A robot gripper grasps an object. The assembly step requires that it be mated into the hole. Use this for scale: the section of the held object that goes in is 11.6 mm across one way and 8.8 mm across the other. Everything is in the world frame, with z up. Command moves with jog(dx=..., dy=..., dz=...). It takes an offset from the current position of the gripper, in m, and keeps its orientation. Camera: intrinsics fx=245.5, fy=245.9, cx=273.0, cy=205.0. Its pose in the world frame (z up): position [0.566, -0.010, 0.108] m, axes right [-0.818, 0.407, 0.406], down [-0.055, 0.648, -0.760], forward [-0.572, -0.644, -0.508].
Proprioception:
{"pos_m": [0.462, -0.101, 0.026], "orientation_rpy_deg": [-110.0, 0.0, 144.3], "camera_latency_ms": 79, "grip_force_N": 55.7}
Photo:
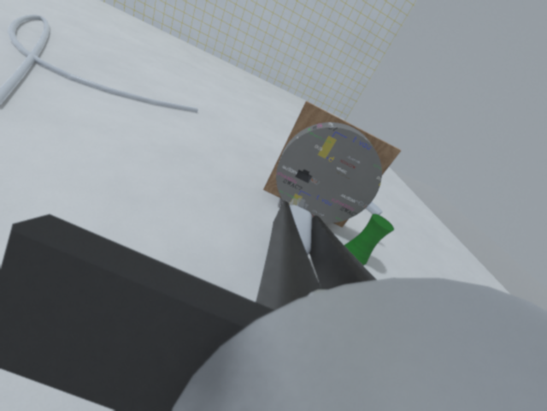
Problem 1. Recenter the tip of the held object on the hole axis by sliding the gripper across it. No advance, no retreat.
jog(dx=0.002, dy=-0.001, dz=0.009)
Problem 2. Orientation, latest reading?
[-110.0, 0.0, 144.3]
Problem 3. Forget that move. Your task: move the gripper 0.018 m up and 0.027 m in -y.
jog(dx=0.000, dy=-0.027, dz=0.018)
